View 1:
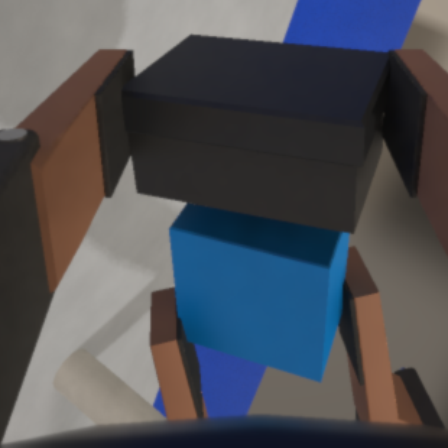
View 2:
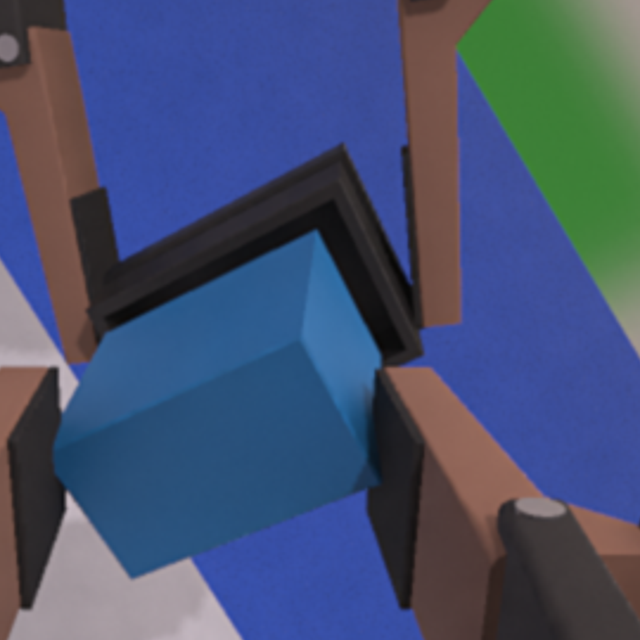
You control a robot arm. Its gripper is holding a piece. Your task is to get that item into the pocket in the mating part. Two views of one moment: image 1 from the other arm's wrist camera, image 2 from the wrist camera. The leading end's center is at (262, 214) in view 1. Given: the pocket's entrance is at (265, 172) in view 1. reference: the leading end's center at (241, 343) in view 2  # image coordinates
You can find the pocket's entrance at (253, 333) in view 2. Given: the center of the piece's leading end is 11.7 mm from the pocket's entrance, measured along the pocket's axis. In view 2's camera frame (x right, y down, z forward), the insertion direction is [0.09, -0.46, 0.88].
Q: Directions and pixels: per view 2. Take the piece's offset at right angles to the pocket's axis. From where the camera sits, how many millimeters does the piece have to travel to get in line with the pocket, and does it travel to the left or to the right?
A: 1.8 mm, to the right
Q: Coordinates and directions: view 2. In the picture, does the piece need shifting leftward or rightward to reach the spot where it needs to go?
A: It needs shifting rightward.
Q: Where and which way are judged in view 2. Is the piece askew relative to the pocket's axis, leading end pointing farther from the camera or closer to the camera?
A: closer
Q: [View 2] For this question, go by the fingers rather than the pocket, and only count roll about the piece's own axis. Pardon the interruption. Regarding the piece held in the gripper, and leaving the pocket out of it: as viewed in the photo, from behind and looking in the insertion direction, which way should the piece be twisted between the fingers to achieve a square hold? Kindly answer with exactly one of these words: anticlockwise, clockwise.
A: clockwise
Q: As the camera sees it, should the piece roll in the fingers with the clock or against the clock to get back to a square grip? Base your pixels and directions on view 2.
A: with the clock
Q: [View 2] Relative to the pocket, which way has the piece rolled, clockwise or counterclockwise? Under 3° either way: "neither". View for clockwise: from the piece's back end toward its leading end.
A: neither
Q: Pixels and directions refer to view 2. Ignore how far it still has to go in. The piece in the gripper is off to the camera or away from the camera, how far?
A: To the camera, 1.8 mm.
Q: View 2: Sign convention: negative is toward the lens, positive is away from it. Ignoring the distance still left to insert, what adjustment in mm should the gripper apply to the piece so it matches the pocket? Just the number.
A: 1.8
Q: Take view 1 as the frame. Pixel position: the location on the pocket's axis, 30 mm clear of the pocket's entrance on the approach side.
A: (268, 262)
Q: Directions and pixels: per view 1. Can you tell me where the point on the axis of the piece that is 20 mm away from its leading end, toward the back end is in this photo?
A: (262, 269)
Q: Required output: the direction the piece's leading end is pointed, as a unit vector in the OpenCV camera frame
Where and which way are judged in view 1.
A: [0.00, -0.86, -0.51]
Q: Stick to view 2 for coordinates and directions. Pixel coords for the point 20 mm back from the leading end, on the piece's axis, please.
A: (228, 393)
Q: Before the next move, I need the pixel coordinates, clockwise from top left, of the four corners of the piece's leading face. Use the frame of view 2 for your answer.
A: (109, 333), (315, 232), (376, 352), (177, 439)
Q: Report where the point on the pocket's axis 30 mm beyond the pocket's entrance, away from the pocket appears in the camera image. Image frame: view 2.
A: (240, 392)
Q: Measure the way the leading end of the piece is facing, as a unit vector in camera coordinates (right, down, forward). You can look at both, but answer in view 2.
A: [0.11, -0.53, 0.84]
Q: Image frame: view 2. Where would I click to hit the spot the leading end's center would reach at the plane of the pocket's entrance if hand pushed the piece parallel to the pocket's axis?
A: (247, 322)
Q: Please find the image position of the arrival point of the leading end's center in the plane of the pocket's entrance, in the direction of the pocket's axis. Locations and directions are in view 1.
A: (261, 177)
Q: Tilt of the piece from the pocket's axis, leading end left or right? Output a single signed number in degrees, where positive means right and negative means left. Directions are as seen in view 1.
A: 2
